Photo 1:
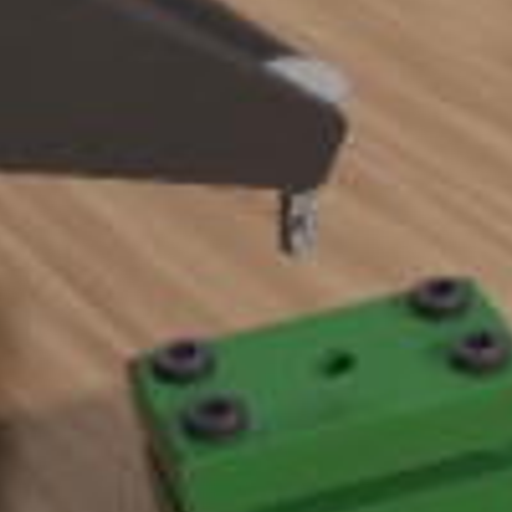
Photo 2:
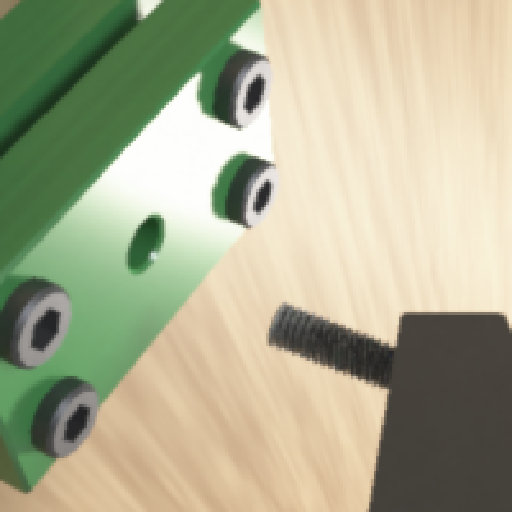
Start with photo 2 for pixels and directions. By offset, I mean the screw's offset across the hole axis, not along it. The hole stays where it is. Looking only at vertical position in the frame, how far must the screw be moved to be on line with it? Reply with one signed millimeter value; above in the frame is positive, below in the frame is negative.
+1.6 mm
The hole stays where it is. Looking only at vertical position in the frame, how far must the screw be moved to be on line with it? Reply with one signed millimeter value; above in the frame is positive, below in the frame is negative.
+1.6 mm
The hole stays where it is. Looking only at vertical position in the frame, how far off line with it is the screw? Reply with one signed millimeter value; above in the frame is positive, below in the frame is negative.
-1.6 mm
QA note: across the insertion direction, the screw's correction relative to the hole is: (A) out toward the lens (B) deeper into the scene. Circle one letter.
B
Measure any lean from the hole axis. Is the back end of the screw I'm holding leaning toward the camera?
No.
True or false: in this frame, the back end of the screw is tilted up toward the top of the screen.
True
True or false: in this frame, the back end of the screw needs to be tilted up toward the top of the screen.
False
